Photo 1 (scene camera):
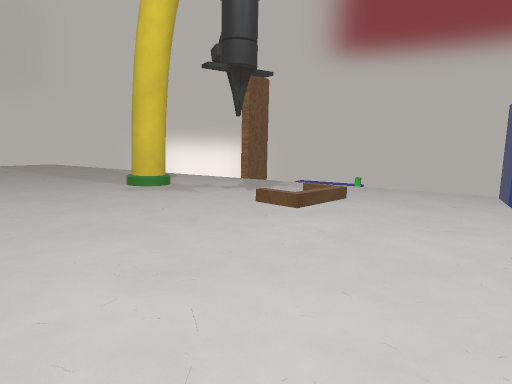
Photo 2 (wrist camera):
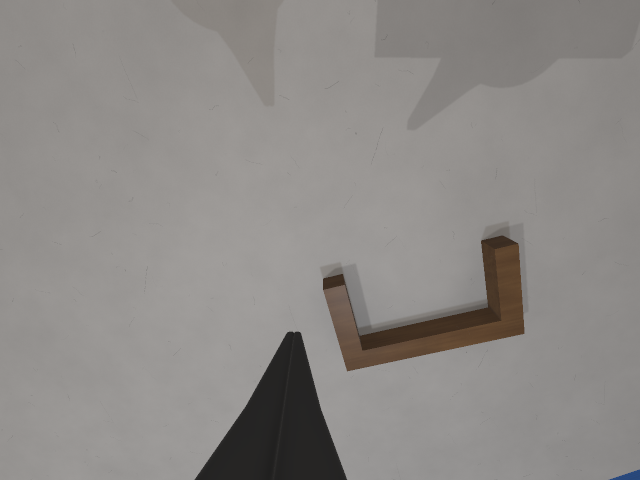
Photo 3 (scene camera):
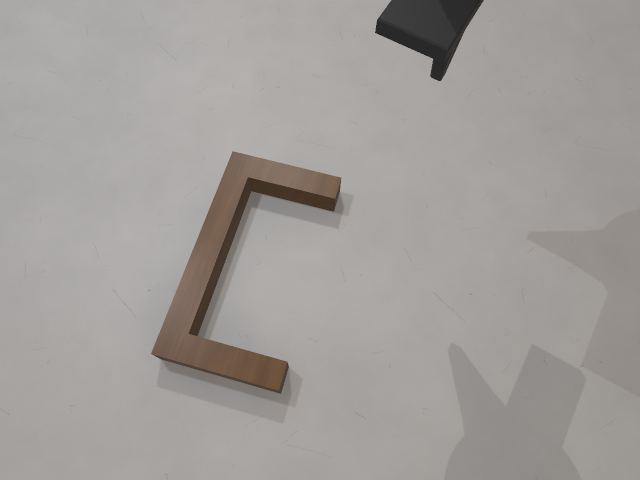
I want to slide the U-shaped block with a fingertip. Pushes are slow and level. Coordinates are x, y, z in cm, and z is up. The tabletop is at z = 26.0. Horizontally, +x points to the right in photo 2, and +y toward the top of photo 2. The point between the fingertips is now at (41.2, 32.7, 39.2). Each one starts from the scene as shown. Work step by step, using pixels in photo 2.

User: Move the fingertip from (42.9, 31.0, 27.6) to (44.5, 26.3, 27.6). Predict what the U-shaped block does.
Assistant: Center of mass: (424, 318)
Path: (329, 260) to (348, 315)
Looking along the push, its line passes 5.8 cm right of the center of mass.
Pushing on the right turns it counterclockwise.
Answer: It slides, and turns counterclockwise by about 15° (seen from above).

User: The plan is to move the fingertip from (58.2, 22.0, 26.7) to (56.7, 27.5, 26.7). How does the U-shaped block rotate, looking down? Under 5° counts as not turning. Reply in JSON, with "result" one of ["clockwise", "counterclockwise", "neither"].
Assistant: Center of mass: (424, 318)
Path: (503, 353) to (498, 297)
Looking along the push, its line passes 6.2 cm right of the center of mass.
Pushing on the right turns it counterclockwise.
Answer: {"result": "counterclockwise"}

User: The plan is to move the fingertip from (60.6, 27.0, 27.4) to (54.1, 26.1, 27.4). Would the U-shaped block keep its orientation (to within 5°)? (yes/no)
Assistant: Center of mass: (424, 318)
Path: (550, 306) to (467, 316)
The line of the push goes through the center of mass.
That leaves almost no lever to turn it.
Answer: yes

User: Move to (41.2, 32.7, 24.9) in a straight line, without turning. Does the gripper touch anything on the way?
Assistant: Path of the gripper's tip: (294, 336) to (309, 229)
Height above the table: 13.2 cm to -1.1 cm
After 13.3 cm, a finger hits the table at (306, 231).
Answer: Yes.

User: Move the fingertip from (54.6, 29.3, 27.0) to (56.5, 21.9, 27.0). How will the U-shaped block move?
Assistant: Center of mass: (424, 318)
Path: (476, 277) to (485, 355)
Looking along the push, its line passes 4.6 cm left of the center of mass.
Pushing on the left turns it clockwise.
Answer: It slides, and turns clockwise by about 25° (seen from above).

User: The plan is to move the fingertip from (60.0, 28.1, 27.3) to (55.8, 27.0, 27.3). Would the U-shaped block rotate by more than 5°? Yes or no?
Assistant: Center of mass: (424, 318)
Path: (544, 293) to (488, 305)
Looking along the push, its line passes 0.1 cm right of the center of mass.
That leaves almost no lever to turn it.
Answer: No
